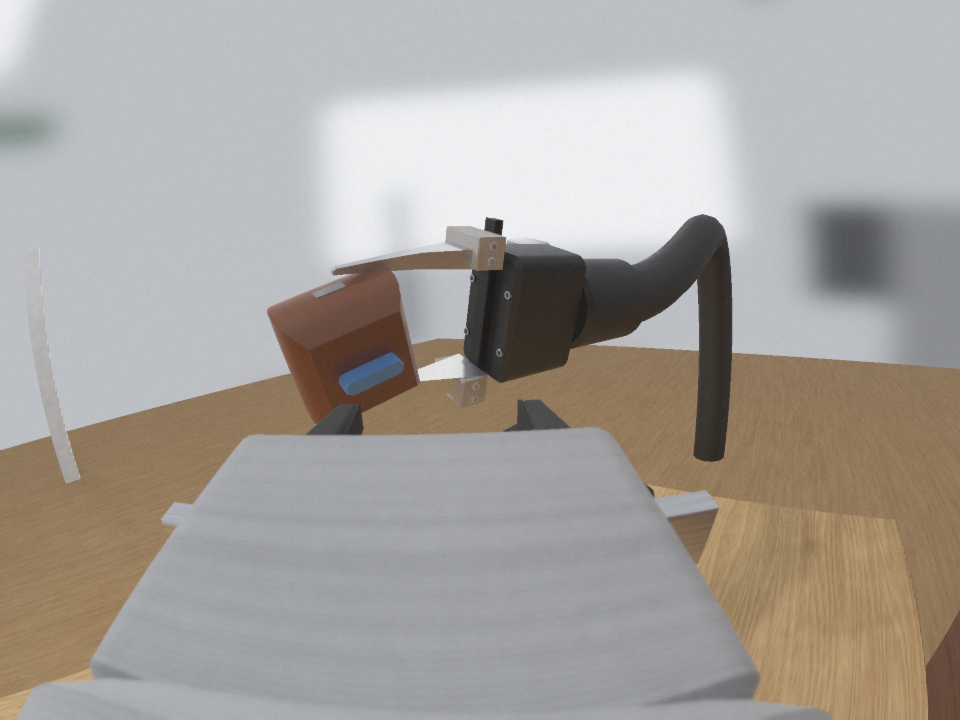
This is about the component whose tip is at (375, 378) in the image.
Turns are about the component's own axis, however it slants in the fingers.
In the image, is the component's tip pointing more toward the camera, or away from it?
toward

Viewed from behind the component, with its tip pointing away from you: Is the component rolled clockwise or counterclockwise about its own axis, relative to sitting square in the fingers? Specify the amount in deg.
15° clockwise

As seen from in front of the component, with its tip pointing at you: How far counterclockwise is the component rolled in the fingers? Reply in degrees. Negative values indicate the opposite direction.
15

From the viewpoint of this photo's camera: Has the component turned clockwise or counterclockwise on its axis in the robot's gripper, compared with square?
counterclockwise

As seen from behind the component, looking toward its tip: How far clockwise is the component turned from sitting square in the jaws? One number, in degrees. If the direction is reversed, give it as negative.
15
